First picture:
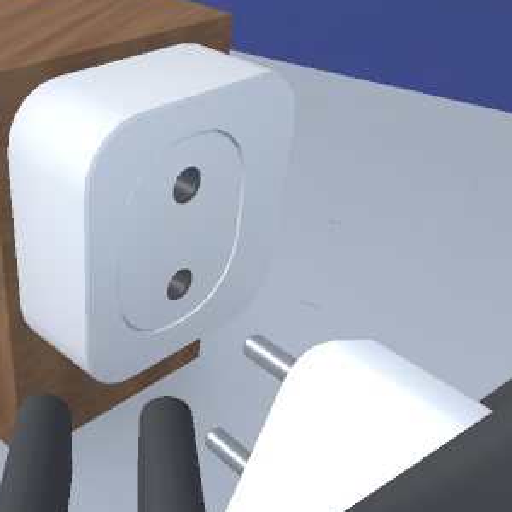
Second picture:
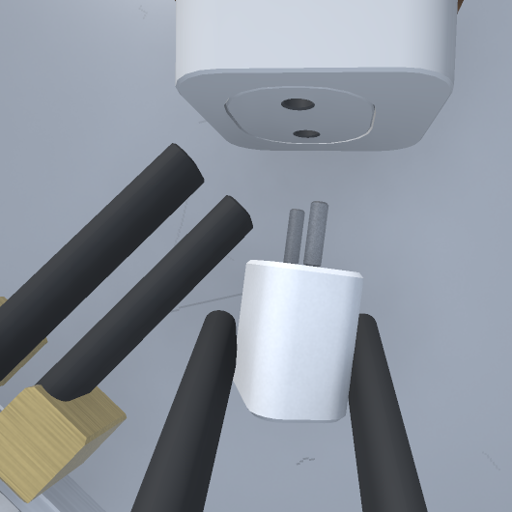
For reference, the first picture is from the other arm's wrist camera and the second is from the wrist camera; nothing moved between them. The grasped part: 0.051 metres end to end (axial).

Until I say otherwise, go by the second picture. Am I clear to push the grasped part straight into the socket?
Not yet. Tilt the grasped part's back end 6° right, pivoting on its tip. Twist it 23° counterclockwise, as seen from its back end. Move the grasped part 2 mm left and 24 mm closer to the camera. Then guide it straight in.
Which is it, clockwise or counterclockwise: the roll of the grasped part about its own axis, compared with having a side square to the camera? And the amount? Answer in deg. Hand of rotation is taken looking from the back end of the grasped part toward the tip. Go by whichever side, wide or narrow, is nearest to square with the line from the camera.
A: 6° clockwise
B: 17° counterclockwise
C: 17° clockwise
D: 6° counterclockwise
C
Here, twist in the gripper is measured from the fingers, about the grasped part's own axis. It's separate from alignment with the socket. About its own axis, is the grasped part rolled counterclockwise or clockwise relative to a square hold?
clockwise
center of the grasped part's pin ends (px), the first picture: (230, 391)
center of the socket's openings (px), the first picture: (183, 237)
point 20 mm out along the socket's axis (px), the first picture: (276, 289)
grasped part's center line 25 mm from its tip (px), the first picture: (340, 476)
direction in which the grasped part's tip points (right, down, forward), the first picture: [-0.59, -0.48, 0.65]
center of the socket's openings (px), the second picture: (302, 120)
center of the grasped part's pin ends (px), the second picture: (307, 206)
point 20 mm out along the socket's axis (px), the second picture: (300, 219)
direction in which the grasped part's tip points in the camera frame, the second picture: [0.13, -0.99, -0.02]
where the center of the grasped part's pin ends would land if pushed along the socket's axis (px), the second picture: (309, 150)
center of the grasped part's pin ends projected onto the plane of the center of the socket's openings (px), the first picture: (172, 350)
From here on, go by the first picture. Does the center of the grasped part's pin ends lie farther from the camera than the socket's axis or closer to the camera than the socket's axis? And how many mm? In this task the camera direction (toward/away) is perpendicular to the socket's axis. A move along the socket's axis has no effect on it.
farther, 16 mm
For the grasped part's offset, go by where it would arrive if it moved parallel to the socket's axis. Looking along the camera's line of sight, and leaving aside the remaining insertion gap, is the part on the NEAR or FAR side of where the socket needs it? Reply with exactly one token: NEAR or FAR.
FAR
